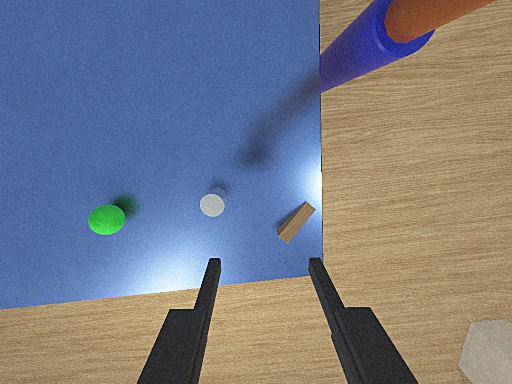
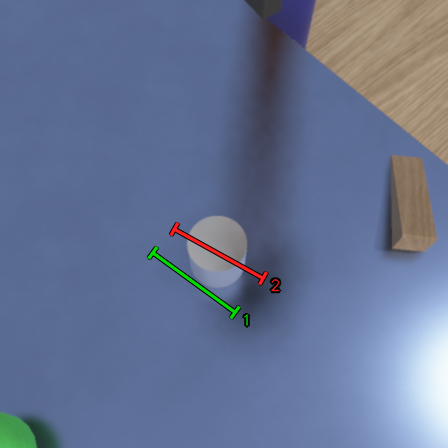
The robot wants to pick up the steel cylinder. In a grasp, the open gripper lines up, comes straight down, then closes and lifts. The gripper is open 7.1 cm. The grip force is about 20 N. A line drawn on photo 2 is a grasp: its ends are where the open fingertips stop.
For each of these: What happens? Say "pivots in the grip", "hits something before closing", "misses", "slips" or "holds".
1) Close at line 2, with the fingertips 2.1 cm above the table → holds
